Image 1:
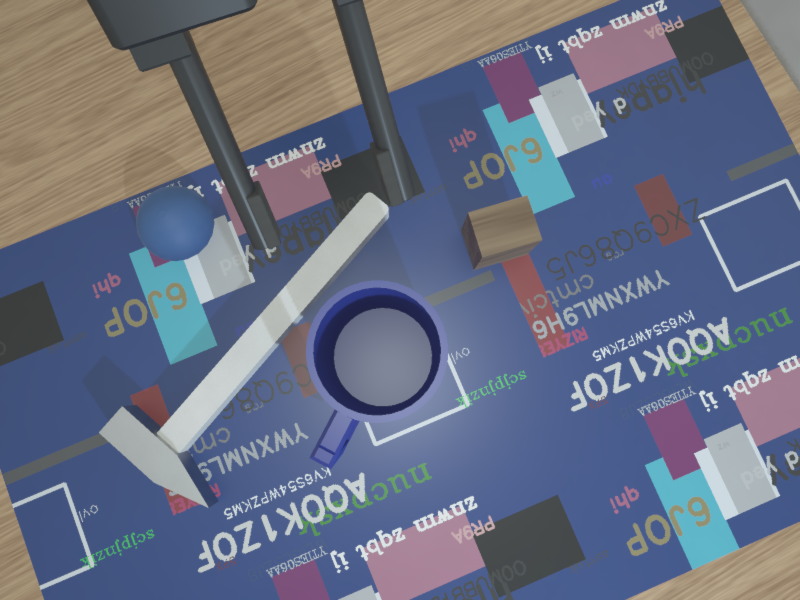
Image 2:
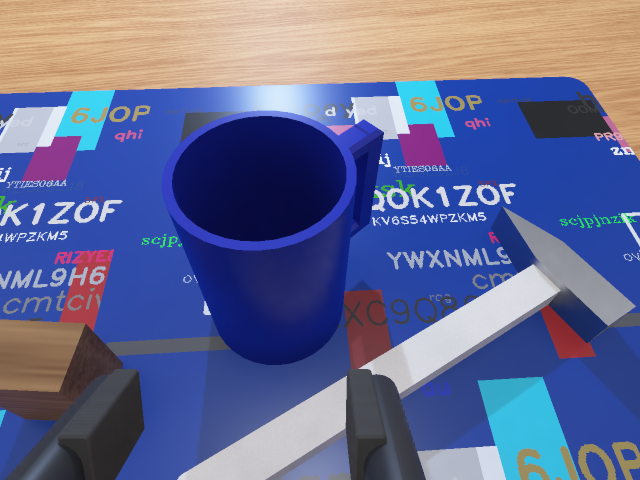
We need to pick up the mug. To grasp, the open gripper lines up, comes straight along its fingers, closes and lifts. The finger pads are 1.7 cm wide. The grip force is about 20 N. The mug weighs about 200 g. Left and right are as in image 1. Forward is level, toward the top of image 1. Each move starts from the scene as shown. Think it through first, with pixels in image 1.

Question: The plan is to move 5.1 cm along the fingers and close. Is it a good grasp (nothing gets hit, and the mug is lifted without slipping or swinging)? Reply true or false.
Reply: Open fingertips: [313, 313] and [411, 279]
Their height above the table: 4.5 cm
Way in: clear.
The fingers overlap it by 0.6 cm from their tips.
They meet a corner or a slope.
That's too steep for friction to hold.
Answer: false

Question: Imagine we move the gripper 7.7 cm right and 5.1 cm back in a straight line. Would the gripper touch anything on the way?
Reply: Path of the gripper's tip: [334, 218] to [483, 316]
Height above the table: 7.8 cm to 7.8 cm
After 4.3 cm, a finger hits the mug at [349, 291].
Answer: Yes

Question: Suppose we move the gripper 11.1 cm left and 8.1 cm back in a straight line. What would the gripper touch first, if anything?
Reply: Path of the gripper's tip: [334, 218] to [112, 375]
Height above the table: 7.8 cm to 7.8 cm
Nothing is in the way.
Answer: Nothing

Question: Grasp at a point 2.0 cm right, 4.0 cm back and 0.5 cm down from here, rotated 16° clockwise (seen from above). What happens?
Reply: Open fingertips: [315, 299] and [428, 292]
Their height above the table: 7.3 cm
Way in: clear.
The fingers overlap it by 1.3 cm from their tips.
They meet a corner or a slope.
That's too steep for friction to hold.
Answer: It slips out as the fingers close.

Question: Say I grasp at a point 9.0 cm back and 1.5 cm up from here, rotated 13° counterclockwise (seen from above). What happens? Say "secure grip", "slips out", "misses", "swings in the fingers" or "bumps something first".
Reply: Open fingertips: [275, 426] and [379, 359]
Their height above the table: 9.3 cm
Way in: clear.
The fingers overlap it by 1.7 cm from their tips.
Width at the pads: 0.6 cm
Once gripped, the pads press on it about 10° from head-on.
Weight: about 200 g
Center of mass: [375, 364]
The pads can hold that.
Answer: secure grip

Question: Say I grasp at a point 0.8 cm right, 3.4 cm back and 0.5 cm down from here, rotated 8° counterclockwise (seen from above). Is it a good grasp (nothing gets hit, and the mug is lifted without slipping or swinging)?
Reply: Open fingertips: [299, 310] and [400, 258]
Their height above the table: 7.3 cm
Way in: clear.
The fingers overlap it by 0.1 cm from their tips.
They only catch its edge, so the first finger pushes it aside.
Answer: No

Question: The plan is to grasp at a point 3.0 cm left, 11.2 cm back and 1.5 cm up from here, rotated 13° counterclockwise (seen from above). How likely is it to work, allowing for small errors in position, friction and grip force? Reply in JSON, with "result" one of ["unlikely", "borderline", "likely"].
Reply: Open fingertips: [212, 474] and [318, 406]
Their height above the table: 9.3 cm
Way in: a finger hits the mug at [308, 364].
Answer: {"result": "unlikely"}

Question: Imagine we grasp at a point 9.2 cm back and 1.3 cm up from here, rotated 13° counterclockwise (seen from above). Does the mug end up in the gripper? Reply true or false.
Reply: Open fingertips: [276, 431] and [380, 364]
Their height above the table: 9.0 cm
Way in: clear.
The fingers overlap it by 2.0 cm from their tips.
Width at the pads: 0.7 cm
Once gripped, the pads press on it about 15° from head-on.
Weight: about 200 g
Center of mass: [375, 364]
The pads can hold that.
Answer: true
